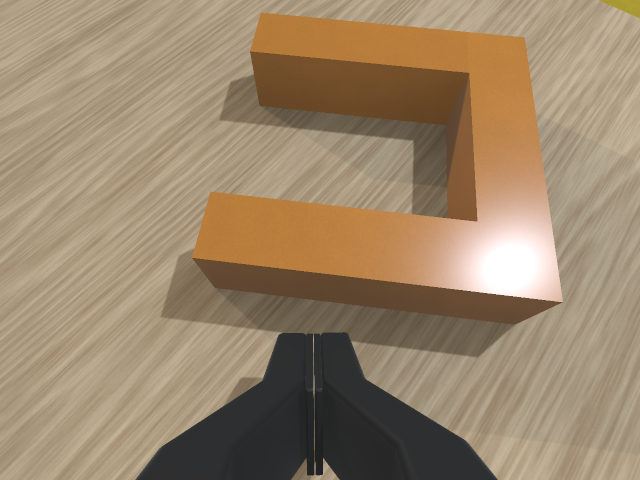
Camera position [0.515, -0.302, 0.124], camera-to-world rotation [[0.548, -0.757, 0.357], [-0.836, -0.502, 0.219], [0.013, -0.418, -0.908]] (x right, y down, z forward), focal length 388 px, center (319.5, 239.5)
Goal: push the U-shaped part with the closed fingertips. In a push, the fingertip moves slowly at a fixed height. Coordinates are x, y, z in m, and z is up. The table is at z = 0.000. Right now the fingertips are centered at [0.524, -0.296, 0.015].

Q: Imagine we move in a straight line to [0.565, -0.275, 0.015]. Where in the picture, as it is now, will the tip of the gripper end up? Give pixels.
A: [330, 219]

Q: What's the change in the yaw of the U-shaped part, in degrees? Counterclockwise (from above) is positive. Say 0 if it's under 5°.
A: -9

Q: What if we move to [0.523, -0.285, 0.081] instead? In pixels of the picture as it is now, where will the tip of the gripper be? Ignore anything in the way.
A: [234, 264]

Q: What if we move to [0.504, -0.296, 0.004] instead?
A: [274, 437]

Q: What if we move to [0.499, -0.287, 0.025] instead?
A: [217, 441]

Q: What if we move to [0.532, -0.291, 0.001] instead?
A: [314, 343]
